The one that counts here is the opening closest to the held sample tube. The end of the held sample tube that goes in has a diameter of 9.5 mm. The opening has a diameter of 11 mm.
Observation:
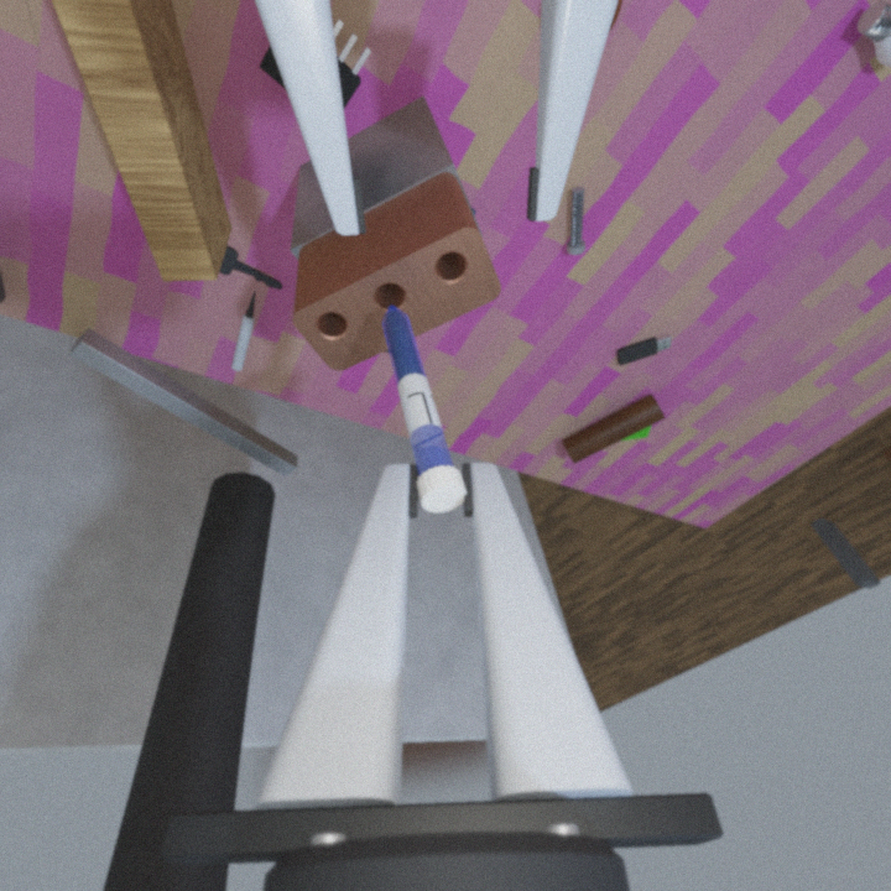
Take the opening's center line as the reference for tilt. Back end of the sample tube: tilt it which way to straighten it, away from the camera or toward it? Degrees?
Toward the camera, 2°

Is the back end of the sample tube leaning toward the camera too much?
No

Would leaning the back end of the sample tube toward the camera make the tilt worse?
No

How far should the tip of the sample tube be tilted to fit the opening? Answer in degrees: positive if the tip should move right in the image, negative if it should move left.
+4°

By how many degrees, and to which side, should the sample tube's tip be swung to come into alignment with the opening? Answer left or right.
4 degrees, right
